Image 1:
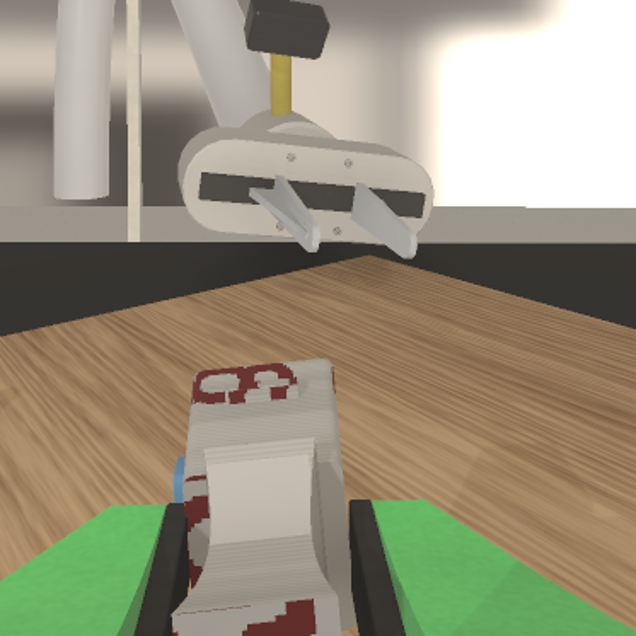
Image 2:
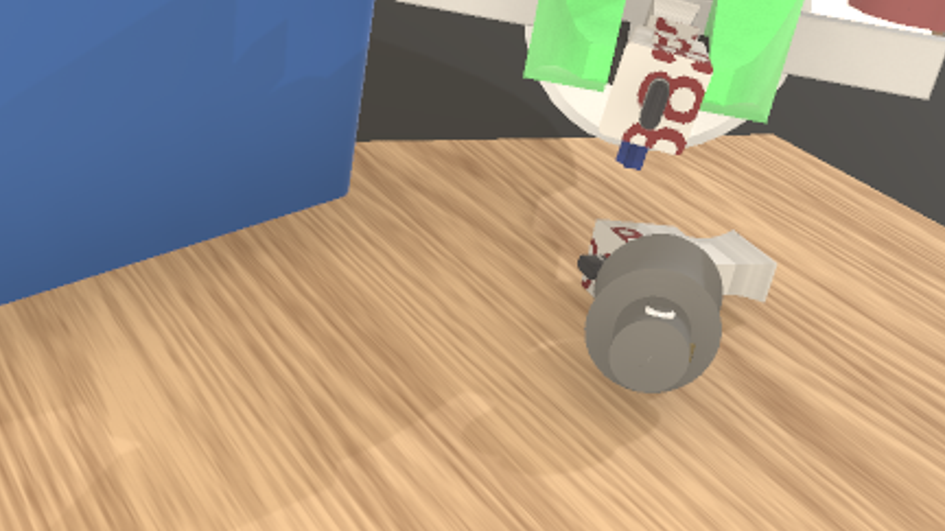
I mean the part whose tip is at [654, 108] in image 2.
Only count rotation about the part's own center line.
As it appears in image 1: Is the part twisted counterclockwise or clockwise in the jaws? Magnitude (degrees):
Counterclockwise, 5.0°

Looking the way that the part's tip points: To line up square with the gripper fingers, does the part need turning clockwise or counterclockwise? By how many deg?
Clockwise, 5.0°
